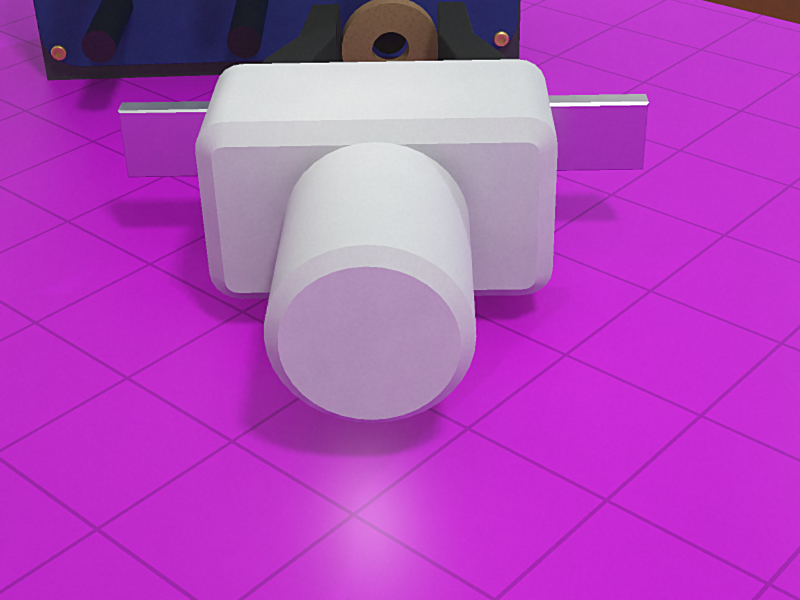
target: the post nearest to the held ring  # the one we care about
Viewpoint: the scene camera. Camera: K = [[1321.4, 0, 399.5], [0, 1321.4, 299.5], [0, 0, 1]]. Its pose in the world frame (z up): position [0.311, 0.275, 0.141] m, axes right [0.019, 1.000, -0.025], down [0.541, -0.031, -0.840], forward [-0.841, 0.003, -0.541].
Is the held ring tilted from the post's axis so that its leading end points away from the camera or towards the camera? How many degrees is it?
2° towards
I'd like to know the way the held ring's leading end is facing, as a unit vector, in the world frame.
[-1.00, -0.07, 0.04]
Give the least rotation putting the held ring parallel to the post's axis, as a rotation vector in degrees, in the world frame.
[0, -2, -4]
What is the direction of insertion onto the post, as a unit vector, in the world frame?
[-1.00, 0.00, 0.00]
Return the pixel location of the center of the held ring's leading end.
(389, 42)
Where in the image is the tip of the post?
(389, 37)
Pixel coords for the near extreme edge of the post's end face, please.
(388, 21)
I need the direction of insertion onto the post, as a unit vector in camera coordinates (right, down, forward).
[-0.02, -0.54, 0.84]
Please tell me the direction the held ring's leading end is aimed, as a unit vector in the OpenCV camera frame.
[-0.09, -0.57, 0.82]
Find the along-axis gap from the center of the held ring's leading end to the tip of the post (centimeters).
0.36
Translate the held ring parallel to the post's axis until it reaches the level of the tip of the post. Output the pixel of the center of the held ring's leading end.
(389, 38)
